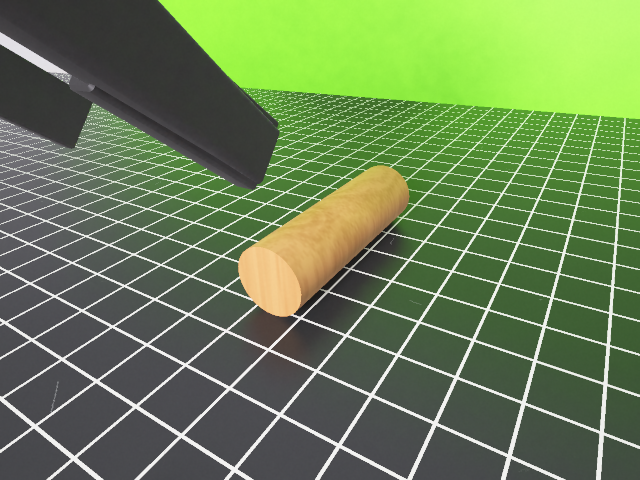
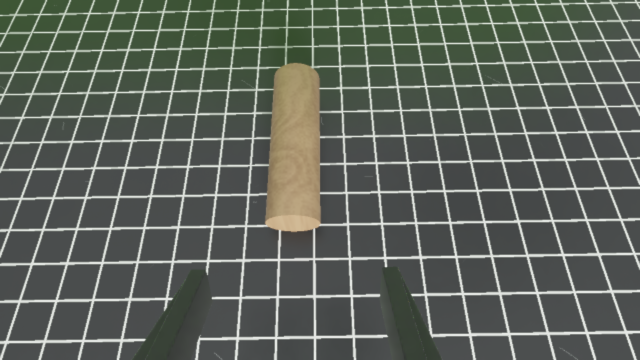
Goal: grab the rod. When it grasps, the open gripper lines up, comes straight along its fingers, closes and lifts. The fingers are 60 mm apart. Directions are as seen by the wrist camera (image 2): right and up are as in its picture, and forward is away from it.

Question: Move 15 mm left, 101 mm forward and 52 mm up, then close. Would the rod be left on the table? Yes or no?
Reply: No

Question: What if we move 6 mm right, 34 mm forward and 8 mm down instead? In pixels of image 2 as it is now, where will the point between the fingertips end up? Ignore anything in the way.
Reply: (314, 280)

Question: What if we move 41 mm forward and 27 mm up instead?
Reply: (301, 201)

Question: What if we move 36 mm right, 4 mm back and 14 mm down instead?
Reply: (398, 328)
